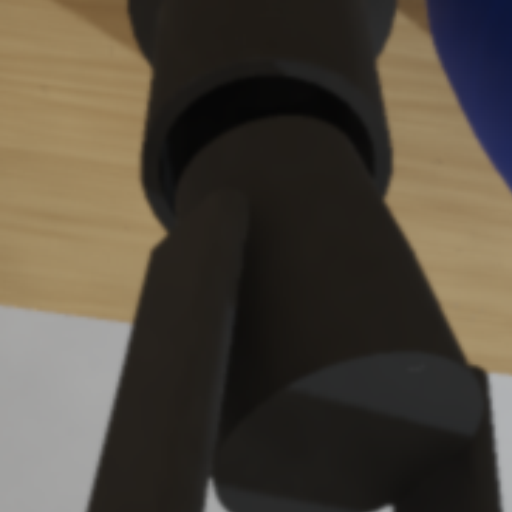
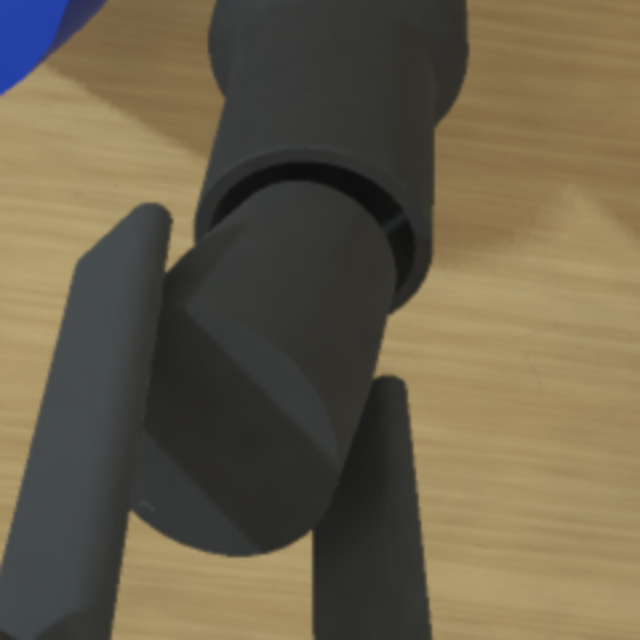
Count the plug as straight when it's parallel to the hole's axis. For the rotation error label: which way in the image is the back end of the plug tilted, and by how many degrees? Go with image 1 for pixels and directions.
Right, 12°
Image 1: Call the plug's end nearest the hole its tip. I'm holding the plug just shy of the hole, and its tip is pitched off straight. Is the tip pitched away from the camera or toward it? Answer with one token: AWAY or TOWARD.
TOWARD
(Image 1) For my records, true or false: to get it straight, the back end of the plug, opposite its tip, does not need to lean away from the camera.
True
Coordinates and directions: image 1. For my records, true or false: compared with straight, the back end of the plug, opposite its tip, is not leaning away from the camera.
False
